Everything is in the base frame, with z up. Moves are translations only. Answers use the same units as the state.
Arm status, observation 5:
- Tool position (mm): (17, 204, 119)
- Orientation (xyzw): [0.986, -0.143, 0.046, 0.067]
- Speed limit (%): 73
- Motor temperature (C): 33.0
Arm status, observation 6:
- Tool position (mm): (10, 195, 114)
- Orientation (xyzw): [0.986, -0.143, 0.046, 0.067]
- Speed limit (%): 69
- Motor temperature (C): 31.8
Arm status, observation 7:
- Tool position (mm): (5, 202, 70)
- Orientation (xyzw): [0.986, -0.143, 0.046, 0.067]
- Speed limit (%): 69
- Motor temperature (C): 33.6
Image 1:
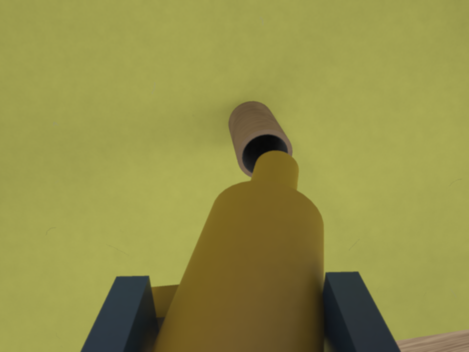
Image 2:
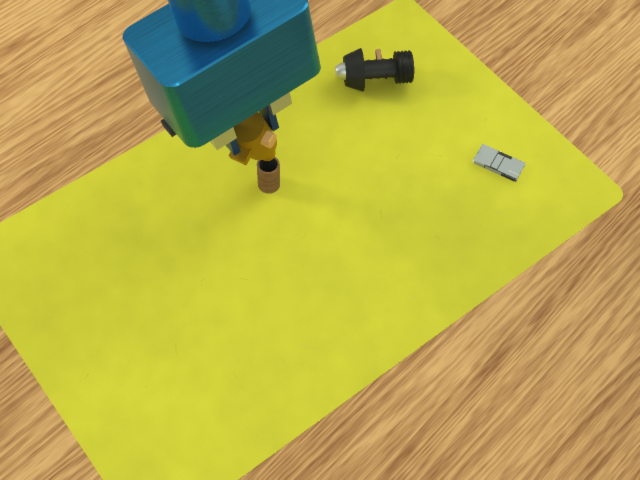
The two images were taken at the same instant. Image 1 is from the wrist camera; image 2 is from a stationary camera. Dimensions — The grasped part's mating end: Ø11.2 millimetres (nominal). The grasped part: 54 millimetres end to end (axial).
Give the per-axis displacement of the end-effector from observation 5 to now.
(-12, -2, -49)
